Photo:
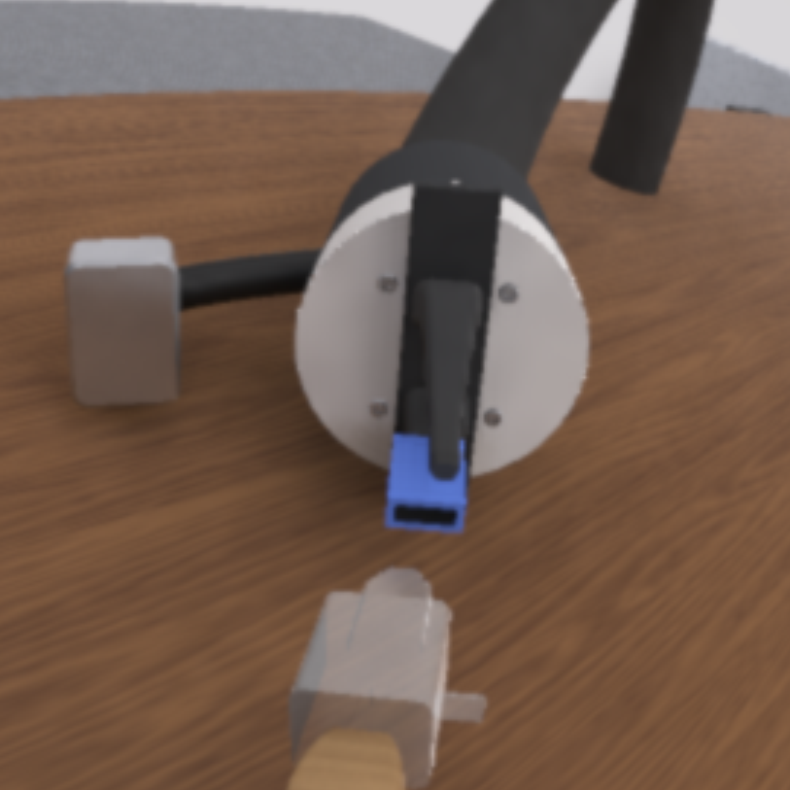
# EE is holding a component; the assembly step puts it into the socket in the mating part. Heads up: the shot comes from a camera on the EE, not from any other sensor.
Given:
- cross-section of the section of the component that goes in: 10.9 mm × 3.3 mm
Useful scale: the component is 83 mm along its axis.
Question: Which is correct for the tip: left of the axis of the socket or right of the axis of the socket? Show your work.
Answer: Tip at [403, 572], socket at [425, 515]
Gap along the axis ≈ 12.0 mm
Pushed straight in, it lands at [406, 532]
Its miss has a component of 18.1 px left
Scale that way ≈ 5.62 px/mm
Offset = 18.1 / 5.62 = 3.2 mm
Answer: Left

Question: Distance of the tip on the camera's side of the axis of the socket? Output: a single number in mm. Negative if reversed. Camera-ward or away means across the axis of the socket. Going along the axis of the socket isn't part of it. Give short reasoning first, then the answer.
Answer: Tip at [403, 572], socket at [425, 515]
Gap along the axis ≈ 12.0 mm
Pushed straight in, it lands at [406, 532]
Its miss has a component of 17.6 px away from the camera
Scale that way ≈ 4.66 px/mm
Offset = 17.6 / 4.66 = 3.8 mm
Answer: -3.8

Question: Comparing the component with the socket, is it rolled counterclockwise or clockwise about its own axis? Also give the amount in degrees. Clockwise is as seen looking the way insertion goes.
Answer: Counterclockwise, 4°

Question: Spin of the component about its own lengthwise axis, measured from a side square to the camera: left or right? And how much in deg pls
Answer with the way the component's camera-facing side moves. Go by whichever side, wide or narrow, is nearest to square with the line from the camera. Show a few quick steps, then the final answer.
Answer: Across its tip, its midline runs from [389, 570] to [417, 573]
Square to the camera, that would run from [390, 568] to [416, 575]
So it's rolled about 11° left
Answer: Left, 11°

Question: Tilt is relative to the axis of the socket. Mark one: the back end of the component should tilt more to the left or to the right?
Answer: right

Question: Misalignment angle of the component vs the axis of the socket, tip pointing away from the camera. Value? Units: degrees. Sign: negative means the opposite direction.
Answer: 4

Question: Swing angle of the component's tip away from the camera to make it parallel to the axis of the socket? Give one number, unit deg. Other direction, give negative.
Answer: -4

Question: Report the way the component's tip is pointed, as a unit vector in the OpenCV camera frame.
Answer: [0.18, -0.31, 0.93]
